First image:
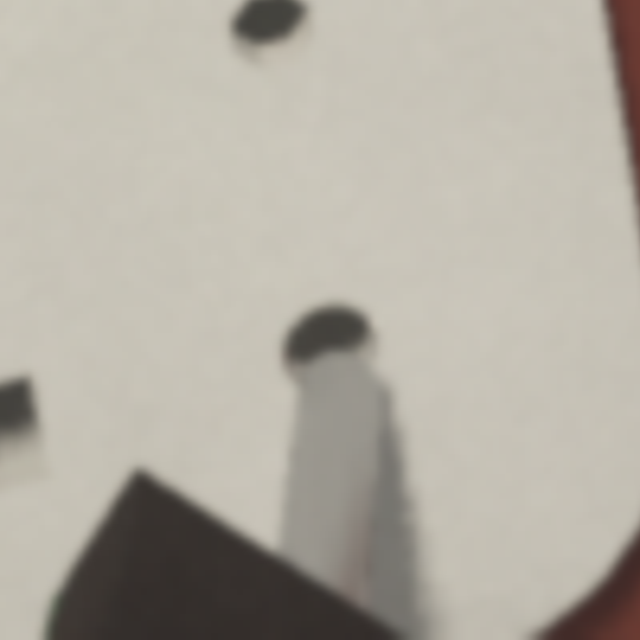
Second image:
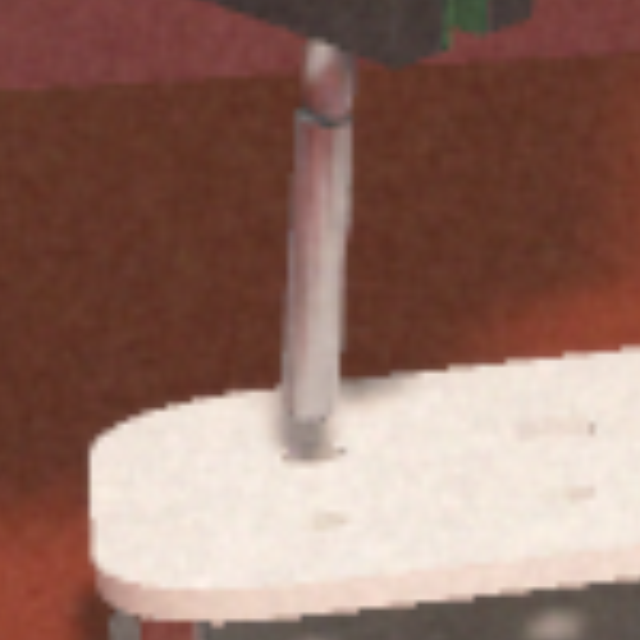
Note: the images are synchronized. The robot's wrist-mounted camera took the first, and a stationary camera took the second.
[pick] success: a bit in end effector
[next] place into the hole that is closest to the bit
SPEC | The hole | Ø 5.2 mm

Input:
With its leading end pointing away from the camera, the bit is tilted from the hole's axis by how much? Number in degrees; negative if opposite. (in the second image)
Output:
7.8
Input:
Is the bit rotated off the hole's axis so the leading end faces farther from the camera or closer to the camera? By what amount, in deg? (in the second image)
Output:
farther, 7.8°
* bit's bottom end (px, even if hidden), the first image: (339, 390)
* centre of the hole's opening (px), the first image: (330, 351)
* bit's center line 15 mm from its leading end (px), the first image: (324, 548)
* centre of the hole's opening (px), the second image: (313, 453)
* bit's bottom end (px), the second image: (308, 411)
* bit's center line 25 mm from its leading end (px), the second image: (325, 108)
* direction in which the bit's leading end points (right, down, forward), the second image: [-0.08, 0.85, 0.53]
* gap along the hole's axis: 3.4 mm
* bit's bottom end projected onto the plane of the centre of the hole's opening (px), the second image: (313, 453)
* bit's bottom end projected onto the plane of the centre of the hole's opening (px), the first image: (331, 352)
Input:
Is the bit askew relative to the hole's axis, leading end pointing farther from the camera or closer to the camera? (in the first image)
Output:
farther
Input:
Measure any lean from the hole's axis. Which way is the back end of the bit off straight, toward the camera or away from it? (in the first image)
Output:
Toward the camera, by 8.1°.
